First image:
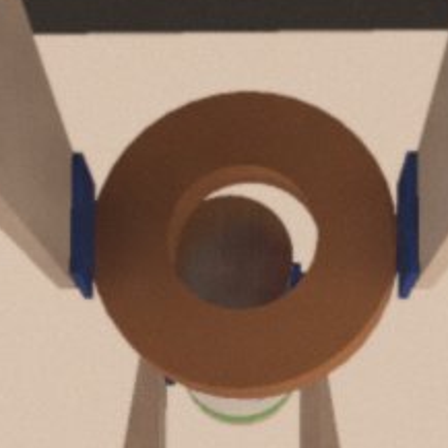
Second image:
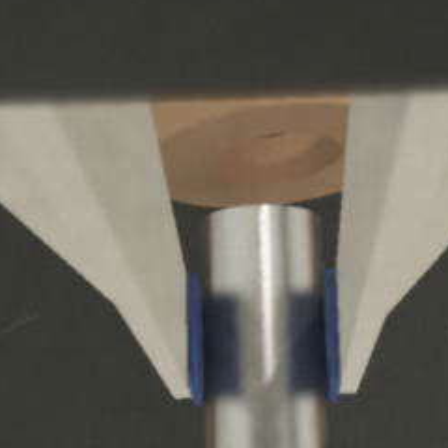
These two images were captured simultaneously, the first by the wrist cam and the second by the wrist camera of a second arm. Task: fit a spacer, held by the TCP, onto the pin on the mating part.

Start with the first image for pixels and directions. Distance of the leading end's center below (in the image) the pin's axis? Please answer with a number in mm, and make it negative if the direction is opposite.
1

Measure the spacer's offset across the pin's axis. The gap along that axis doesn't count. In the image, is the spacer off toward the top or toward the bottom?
Bottom

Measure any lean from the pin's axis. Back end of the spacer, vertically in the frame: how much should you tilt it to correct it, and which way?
4°, down

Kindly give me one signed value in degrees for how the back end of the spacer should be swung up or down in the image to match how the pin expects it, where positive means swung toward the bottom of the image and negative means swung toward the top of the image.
+4°

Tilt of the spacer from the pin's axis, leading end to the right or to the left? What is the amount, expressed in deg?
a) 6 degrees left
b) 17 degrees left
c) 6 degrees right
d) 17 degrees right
c

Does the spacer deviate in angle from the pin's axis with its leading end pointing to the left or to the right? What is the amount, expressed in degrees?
6 degrees right
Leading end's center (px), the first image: [248, 252]
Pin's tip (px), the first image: [229, 256]
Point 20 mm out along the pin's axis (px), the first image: [226, 217]
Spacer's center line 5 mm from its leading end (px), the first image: [243, 240]
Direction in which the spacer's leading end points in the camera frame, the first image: [0.12, 0.22, 0.97]
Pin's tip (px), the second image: [260, 221]
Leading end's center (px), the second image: [276, 159]
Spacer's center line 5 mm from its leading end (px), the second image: [271, 124]
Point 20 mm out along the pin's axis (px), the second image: [256, 76]
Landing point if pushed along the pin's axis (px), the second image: [278, 218]
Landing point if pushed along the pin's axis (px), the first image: [248, 266]

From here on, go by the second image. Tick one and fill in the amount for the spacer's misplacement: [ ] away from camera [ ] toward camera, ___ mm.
Toward camera, 1 mm
